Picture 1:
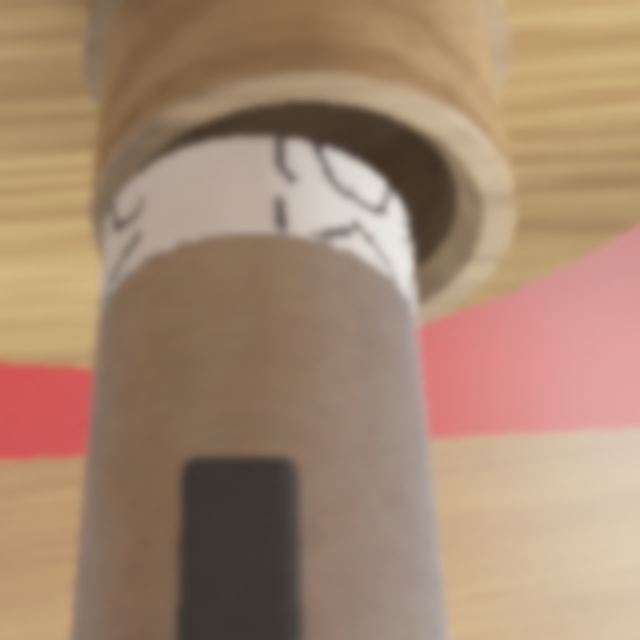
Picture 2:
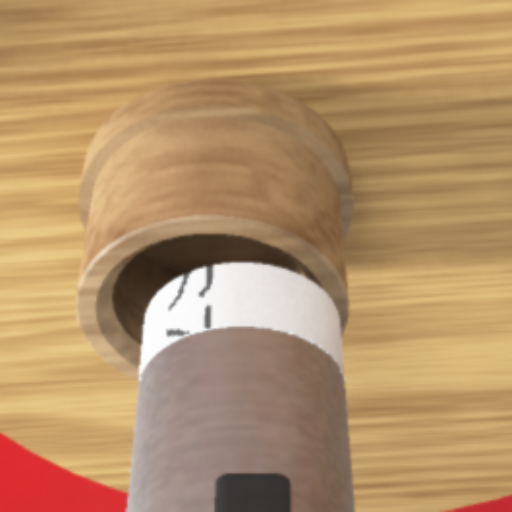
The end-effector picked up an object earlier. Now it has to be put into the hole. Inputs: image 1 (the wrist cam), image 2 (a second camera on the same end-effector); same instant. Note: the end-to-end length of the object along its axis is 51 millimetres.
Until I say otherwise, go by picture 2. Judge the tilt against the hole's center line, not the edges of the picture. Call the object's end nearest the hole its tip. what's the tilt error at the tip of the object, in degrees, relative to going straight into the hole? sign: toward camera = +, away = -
+2°
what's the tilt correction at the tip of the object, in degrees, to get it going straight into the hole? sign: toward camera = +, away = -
-2°
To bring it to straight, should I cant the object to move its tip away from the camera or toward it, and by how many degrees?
Tip away from the camera, 2°
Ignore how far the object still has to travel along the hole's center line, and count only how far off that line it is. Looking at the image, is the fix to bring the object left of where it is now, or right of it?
The fix is to bring it left.
